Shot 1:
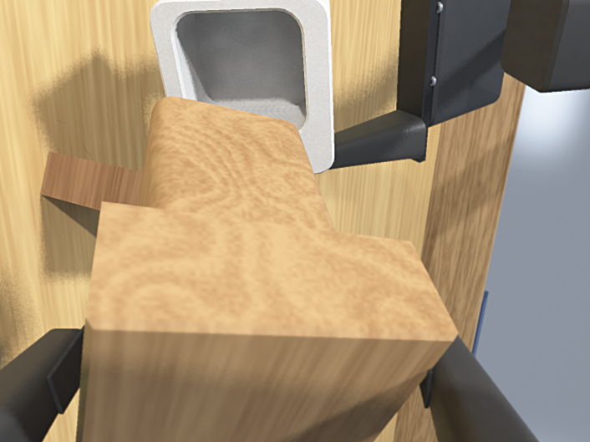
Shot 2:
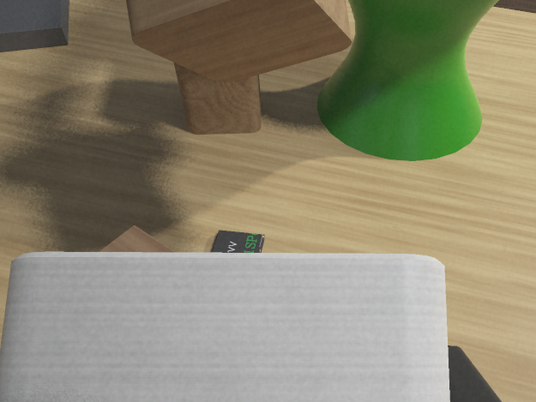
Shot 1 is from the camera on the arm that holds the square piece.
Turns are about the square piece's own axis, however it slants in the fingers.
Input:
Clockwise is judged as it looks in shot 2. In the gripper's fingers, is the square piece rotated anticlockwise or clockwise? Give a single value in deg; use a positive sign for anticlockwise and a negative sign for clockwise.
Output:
21

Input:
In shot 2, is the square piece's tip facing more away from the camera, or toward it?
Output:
toward

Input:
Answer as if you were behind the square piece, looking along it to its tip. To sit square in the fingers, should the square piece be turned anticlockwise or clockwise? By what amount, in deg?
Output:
21 deg anticlockwise
